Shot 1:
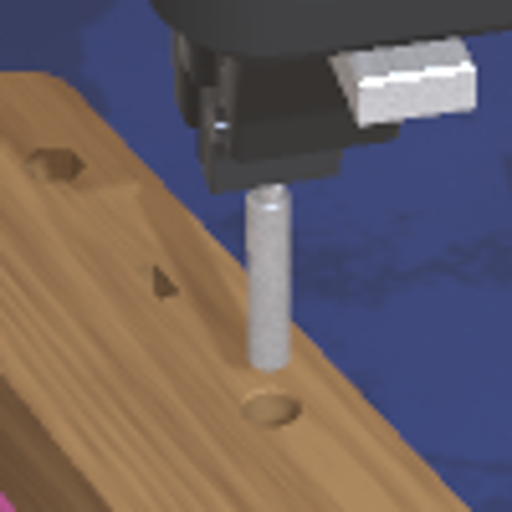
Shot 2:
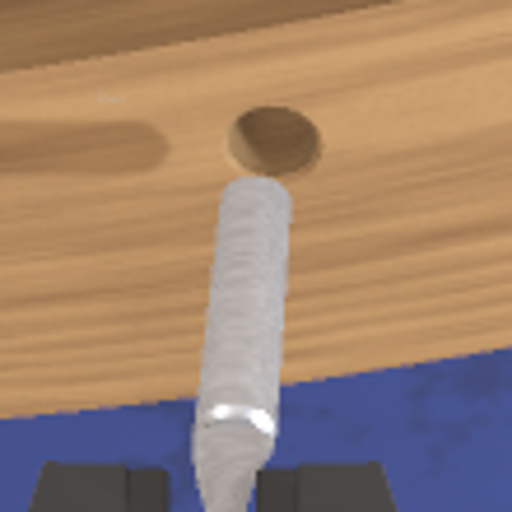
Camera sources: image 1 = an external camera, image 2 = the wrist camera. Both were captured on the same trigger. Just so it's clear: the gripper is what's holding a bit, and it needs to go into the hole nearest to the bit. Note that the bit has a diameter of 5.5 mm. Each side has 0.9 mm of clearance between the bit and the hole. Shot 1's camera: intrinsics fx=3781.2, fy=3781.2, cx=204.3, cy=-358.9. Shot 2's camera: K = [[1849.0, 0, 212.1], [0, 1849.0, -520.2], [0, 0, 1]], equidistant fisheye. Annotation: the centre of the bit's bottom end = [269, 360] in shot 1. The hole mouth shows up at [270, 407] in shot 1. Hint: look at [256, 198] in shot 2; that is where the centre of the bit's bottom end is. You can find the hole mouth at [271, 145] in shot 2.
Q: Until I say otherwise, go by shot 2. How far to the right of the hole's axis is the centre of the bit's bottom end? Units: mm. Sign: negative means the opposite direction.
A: -1

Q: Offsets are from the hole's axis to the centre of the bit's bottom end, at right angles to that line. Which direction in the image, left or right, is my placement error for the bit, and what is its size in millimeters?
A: Left, 1 mm

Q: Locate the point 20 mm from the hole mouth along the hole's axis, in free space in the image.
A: [258, 310]

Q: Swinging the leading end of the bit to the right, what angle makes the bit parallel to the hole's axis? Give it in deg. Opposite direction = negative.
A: 0

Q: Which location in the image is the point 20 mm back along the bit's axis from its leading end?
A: [240, 375]

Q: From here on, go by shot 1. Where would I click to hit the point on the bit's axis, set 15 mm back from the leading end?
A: [268, 266]

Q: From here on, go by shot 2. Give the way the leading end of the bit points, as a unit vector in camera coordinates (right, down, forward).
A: [0.07, -0.30, 0.95]

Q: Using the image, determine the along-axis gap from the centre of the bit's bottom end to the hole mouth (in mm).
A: 7

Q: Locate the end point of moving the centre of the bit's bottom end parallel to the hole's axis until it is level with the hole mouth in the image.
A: [260, 145]

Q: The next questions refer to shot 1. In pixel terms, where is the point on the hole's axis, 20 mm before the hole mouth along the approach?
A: [270, 282]

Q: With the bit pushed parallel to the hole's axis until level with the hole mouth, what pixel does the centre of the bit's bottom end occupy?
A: [269, 403]
